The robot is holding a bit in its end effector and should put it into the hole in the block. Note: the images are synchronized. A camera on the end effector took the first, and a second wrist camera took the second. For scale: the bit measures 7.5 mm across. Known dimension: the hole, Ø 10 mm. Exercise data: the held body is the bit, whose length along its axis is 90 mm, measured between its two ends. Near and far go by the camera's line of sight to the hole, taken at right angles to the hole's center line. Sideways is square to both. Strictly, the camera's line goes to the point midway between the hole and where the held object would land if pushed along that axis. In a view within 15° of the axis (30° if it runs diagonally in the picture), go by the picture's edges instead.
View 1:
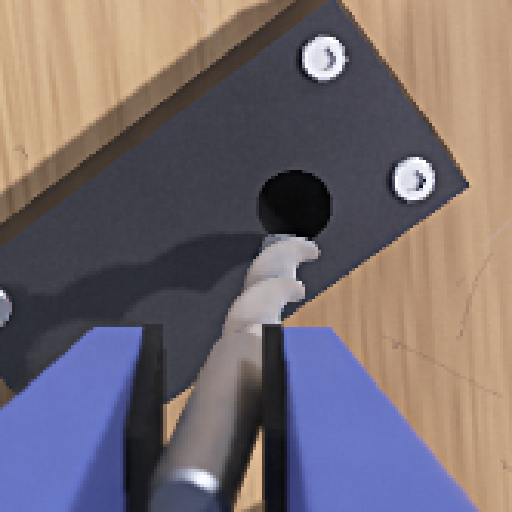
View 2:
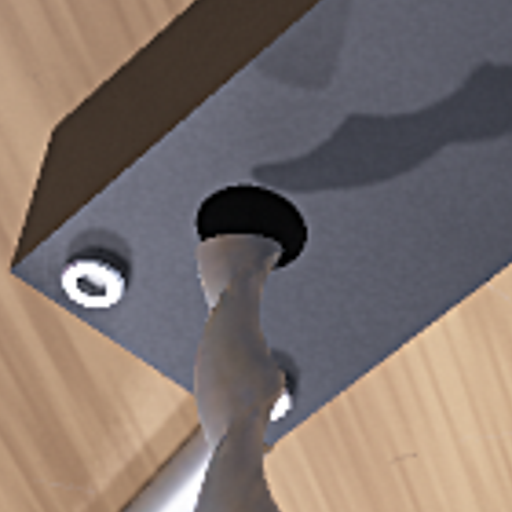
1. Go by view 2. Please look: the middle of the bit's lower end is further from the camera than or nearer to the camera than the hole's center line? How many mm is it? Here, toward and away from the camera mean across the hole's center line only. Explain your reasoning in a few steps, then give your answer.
View 2: leading end at (239,249), hole at (251,229)
View 1: leading end at (290,248), hole at (294,206)
Let g be the gap along the axis, d the offset away from view 2's camera, and s the offset to the right in view 2
s ≈ -0.7 mm
In view 2 it looks 2.0 mm out along the axis: 0.62 g + 0.79 d = 2.0
In view 1 it looks 5.3 mm out along the axis: 0.23 g - 0.86 d - 0.46 s = 5.3
Solving: g = 7.9 mm, d = -3.7 mm
Answer: 3.7 mm nearer
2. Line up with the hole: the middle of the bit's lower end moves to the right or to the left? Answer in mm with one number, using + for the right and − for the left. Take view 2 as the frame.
0.7
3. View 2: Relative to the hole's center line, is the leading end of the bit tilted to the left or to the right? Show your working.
Leading end at (239,249)
30 mm back along its center line: (241,472)
If it were straight, that would be at (196,477)
The difference has a component of 43.7 px to the right
At about 13.04 px/mm, that's 43.7 / 13.04 = 3.4 mm
Its back end leans asin(3.4 / 30) = 7° that way, so its leading end points to the left
Answer: Left
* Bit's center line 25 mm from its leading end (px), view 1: (269,300)
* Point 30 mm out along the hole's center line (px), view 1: (300,264)
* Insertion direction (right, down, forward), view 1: [0.00, -0.31, 0.95]
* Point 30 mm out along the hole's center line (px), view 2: (212,444)
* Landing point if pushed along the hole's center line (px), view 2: (249,196)
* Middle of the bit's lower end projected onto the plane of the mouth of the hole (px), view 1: (289,233)
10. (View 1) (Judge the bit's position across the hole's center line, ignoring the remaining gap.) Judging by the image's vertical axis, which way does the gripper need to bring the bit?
Up
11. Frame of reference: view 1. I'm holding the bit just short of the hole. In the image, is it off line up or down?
down
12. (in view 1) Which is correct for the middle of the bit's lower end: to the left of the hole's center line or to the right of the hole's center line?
Left
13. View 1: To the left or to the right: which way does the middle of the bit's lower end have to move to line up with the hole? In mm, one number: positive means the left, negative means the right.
-0.7
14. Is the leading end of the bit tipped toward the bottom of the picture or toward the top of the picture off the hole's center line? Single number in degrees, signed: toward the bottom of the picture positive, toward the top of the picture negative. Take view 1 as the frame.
0
